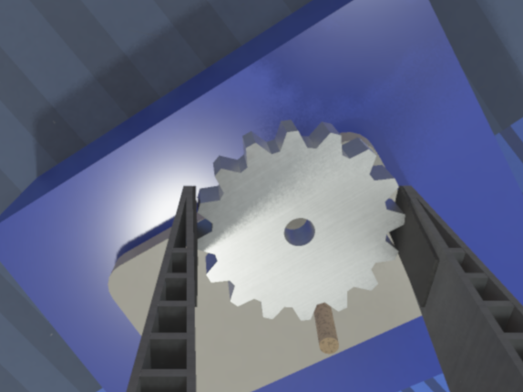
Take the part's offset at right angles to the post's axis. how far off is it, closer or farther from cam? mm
closer, 45.3 mm
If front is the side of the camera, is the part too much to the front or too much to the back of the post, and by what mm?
Too much to the front, 45.3 mm.
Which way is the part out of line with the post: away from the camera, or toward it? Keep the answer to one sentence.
It is out of line toward the camera.
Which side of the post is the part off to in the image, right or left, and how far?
Left, 3.9 mm
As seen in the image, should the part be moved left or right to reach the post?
Right
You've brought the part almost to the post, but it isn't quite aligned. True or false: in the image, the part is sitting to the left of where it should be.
True
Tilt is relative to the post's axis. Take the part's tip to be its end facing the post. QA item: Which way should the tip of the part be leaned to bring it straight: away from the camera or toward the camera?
The tip should be leaned 1.9° away from the camera.
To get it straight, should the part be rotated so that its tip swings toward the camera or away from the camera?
Away from the camera
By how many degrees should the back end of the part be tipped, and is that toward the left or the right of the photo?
5.7°, toward the left.
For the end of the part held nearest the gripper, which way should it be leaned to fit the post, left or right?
left
